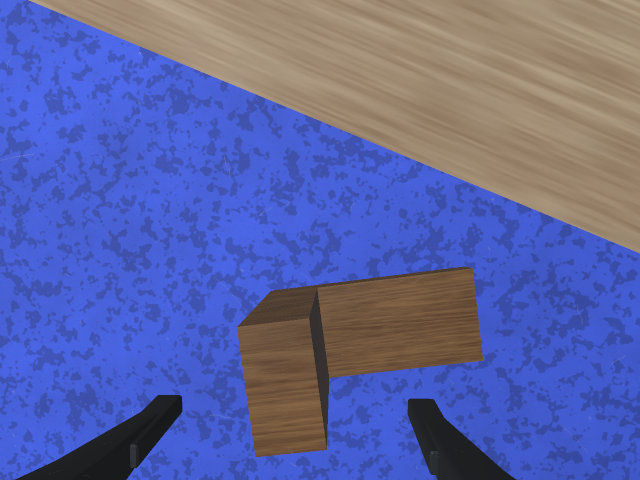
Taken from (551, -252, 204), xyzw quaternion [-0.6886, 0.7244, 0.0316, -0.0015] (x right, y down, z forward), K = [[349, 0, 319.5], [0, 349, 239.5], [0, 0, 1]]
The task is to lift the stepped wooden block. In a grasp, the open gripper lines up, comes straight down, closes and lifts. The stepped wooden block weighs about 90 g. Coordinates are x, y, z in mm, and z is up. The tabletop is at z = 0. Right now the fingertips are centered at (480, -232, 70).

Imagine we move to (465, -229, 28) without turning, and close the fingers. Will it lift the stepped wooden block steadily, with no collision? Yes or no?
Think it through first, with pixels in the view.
Open fingertips: (214, 390) and (385, 392)
Their height above the table: 28 mm
Way in: clear.
The fingers overlap it by 45 mm from their tips.
Width at the pads: 28 mm
Once gripped, the pads press on it head-on.
Weight: about 90 g
Center of mass: (327, 343), 28 mm horizontally from the middle of where it's gripped
The pads can hold that.
Answer: Yes
